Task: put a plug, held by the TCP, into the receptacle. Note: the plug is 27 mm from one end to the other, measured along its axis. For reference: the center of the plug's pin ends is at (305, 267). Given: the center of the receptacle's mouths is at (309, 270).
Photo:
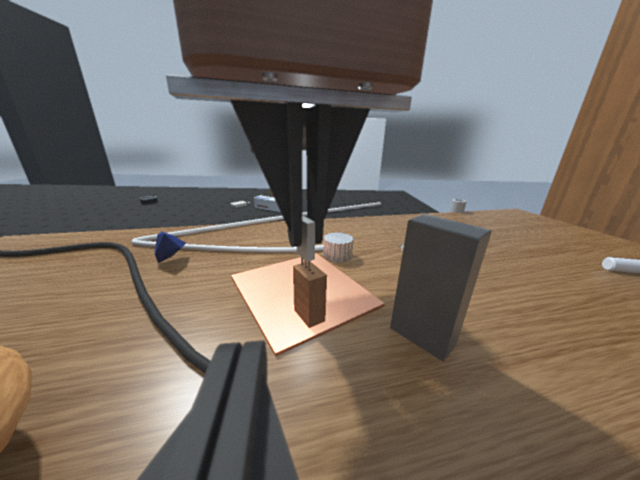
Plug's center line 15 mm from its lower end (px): (305, 242)
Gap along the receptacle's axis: 1.9 mm
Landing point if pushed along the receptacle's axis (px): (305, 271)

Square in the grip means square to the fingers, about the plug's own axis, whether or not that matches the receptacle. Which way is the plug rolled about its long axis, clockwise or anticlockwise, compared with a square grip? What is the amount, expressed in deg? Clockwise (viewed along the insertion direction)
Unclear from this view: somewhere between 3° clockwise and 29° anticlockwise. A closer look or another angle would help.

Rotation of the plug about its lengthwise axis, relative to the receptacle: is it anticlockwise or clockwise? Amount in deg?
Hard to tell from this view: somewhere between 15° clockwise and 16° anticlockwise. A closer look or another angle would help.

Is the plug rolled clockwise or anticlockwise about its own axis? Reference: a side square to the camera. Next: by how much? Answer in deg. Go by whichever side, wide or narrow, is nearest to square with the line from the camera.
Unclear from this view: somewhere between 18° anticlockwise and 50° anticlockwise. A closer look or another angle would help.
